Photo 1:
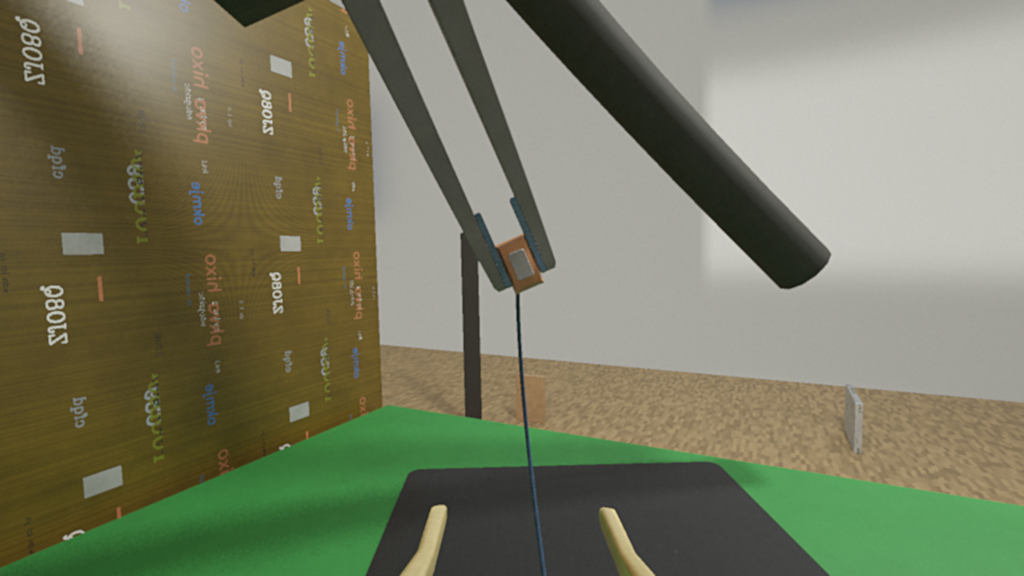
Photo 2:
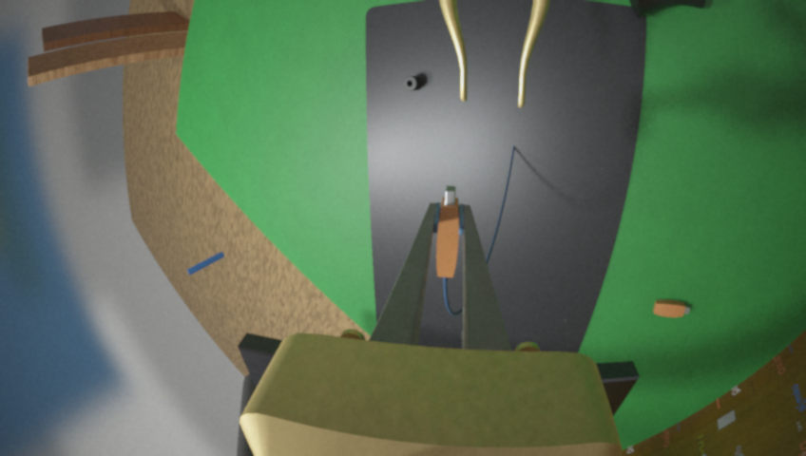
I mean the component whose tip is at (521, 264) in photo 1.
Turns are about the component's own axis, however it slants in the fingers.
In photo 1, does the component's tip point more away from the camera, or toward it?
Toward

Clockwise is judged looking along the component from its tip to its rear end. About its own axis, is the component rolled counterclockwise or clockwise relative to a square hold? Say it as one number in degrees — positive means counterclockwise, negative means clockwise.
0

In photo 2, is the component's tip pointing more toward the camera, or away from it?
Toward
